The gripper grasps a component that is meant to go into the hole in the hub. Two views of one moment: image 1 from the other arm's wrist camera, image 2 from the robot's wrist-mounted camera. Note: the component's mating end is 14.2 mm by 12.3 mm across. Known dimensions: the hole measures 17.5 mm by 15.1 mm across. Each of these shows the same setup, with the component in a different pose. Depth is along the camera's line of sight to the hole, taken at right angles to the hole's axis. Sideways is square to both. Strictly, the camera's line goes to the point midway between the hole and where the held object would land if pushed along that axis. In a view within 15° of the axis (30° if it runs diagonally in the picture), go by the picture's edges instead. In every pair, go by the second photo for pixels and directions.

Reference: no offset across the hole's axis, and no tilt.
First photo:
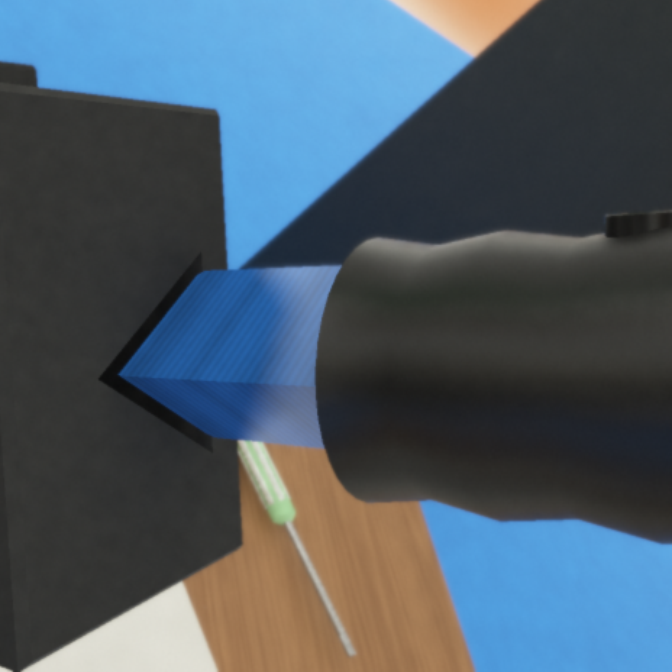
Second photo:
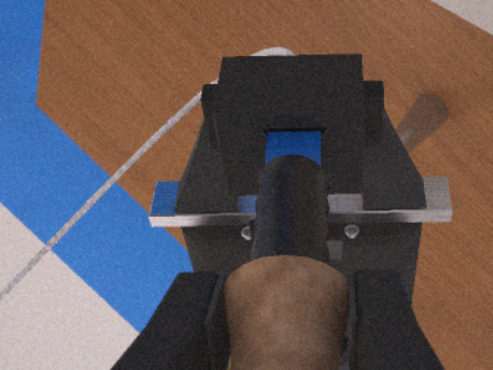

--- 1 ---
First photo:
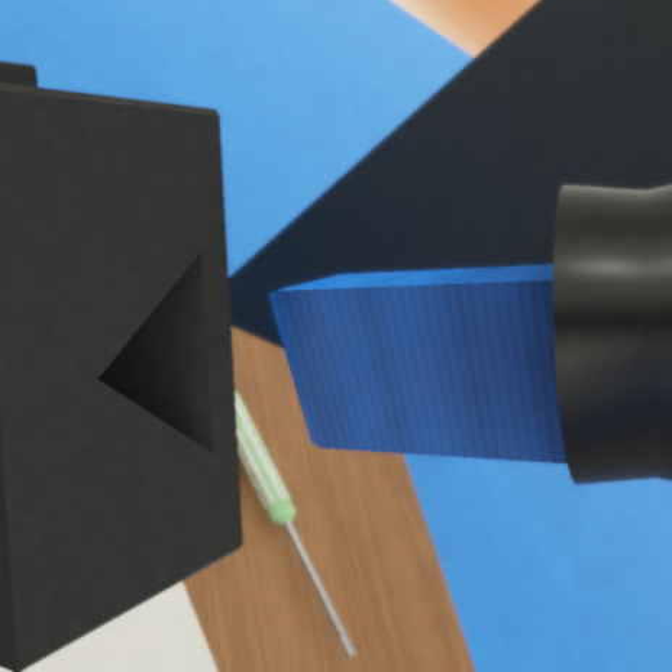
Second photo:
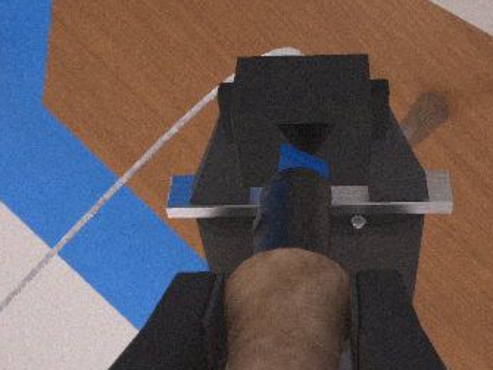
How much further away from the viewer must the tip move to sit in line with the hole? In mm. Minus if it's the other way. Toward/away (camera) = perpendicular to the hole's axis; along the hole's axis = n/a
0
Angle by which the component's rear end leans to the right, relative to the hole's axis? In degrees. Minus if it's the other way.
-1
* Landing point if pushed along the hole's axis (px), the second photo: (299, 137)

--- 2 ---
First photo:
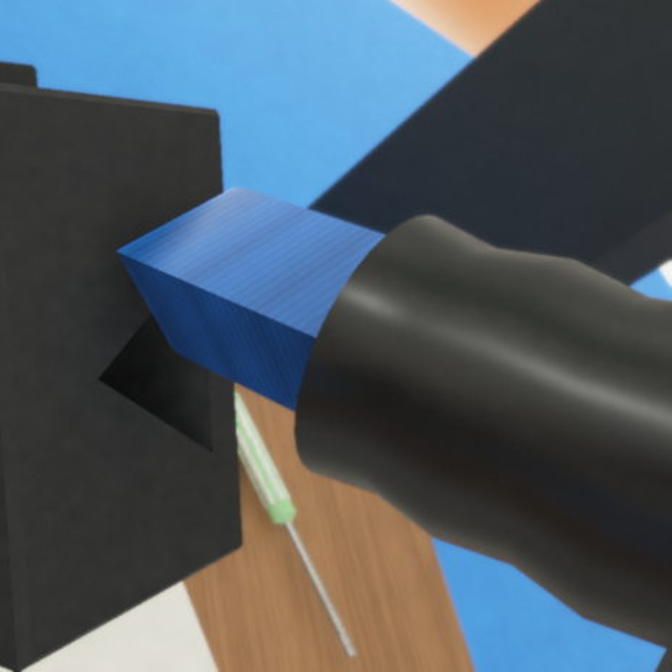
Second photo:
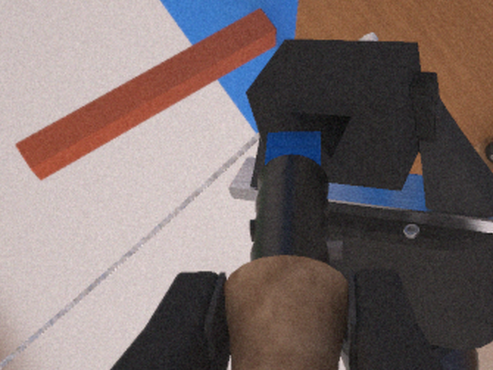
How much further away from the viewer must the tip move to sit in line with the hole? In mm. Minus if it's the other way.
-7
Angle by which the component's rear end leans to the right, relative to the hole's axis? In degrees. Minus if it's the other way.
18
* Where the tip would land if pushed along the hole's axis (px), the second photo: (299, 137)
